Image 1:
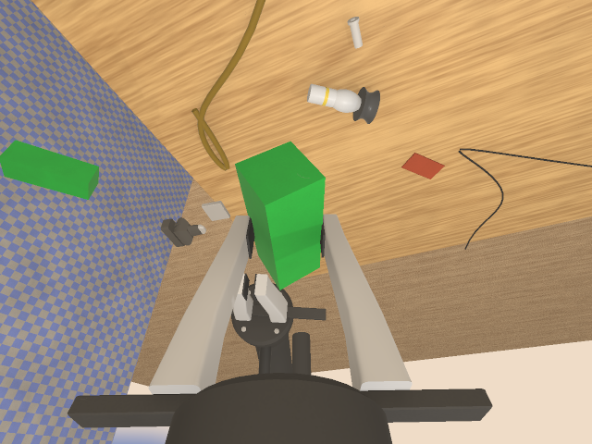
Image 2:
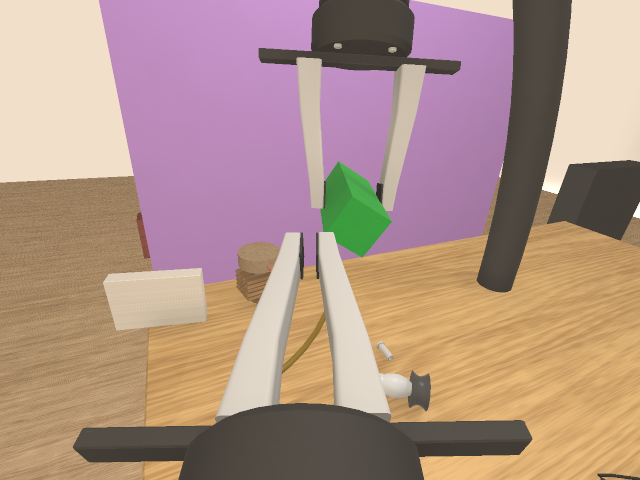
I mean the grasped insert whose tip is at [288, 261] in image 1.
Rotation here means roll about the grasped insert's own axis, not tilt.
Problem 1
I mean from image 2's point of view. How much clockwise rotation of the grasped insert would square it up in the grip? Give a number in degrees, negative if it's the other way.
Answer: -31
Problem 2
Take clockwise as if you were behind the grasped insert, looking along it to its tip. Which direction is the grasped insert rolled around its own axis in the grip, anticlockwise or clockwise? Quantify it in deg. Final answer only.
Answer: Anticlockwise, 31 degrees
